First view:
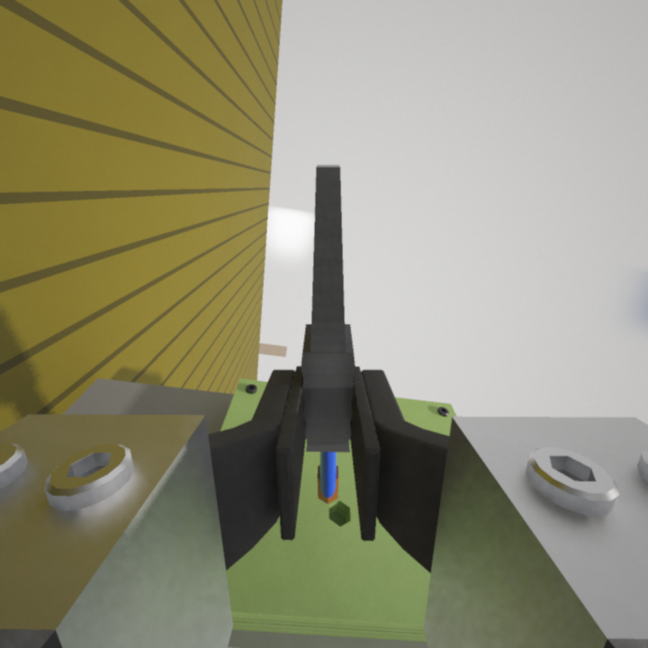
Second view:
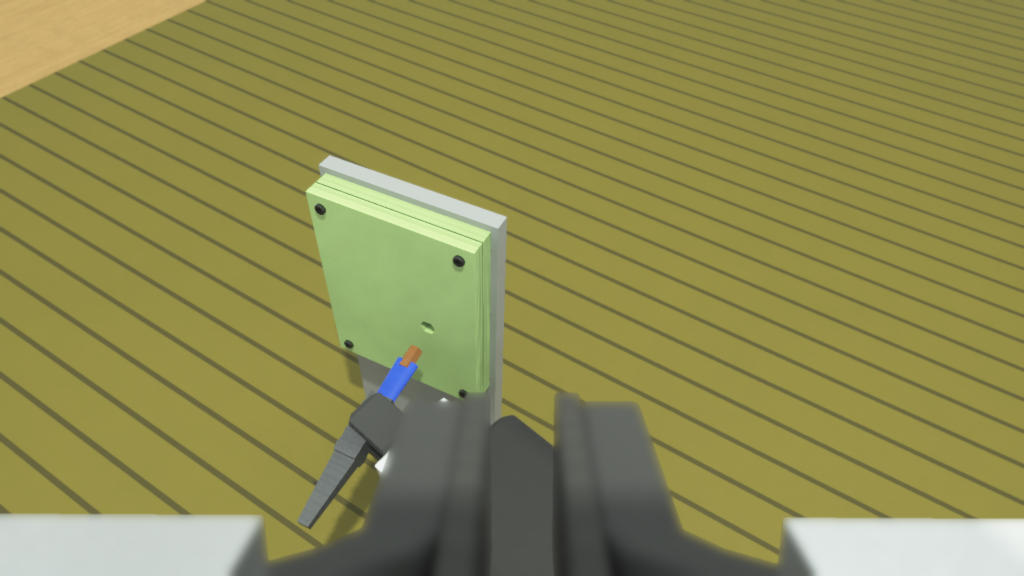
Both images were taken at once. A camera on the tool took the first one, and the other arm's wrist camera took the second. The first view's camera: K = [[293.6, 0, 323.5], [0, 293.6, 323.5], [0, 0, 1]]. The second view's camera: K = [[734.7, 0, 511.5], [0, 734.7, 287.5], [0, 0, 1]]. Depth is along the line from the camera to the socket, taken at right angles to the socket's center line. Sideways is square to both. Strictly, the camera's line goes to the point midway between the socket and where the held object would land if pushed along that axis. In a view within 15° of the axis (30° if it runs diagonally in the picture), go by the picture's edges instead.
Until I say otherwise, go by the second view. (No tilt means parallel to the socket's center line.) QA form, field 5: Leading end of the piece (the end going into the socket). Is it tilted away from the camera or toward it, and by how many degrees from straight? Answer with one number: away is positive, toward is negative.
-7.9°
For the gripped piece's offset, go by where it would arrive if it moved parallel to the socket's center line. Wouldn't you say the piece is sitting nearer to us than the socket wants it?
No
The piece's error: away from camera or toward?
Away from the camera.
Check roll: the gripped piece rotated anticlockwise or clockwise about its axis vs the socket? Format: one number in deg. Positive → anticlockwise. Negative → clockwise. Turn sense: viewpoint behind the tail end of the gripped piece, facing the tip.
0.0
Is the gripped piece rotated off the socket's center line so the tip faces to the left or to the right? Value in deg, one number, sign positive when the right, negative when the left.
-4.2
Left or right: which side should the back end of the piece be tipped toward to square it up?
Left
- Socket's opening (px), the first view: (339, 513)
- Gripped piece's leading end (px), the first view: (327, 493)
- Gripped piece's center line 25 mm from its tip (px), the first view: (328, 426)
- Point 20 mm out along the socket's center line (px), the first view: (355, 468)
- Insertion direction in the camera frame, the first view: [-0.15, 0.84, 0.51]
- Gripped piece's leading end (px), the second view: (416, 349)
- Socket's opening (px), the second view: (427, 327)
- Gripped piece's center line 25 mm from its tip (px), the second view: (381, 404)
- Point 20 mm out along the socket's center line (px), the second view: (399, 365)
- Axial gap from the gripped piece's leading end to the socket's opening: 8 mm
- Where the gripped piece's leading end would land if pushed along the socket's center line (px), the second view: (427, 334)
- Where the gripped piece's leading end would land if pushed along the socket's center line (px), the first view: (323, 509)
